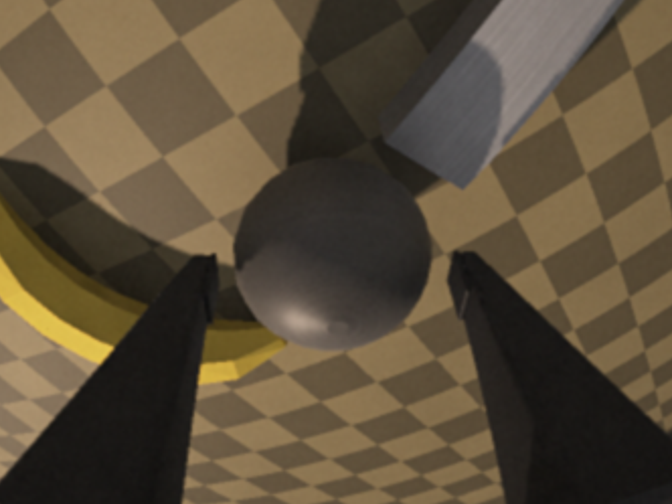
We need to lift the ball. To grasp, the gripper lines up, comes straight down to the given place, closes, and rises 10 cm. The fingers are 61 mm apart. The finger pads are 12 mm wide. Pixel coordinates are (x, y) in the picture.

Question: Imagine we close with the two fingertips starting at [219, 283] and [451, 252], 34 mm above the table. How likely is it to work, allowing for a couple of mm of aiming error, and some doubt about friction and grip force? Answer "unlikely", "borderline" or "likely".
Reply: borderline
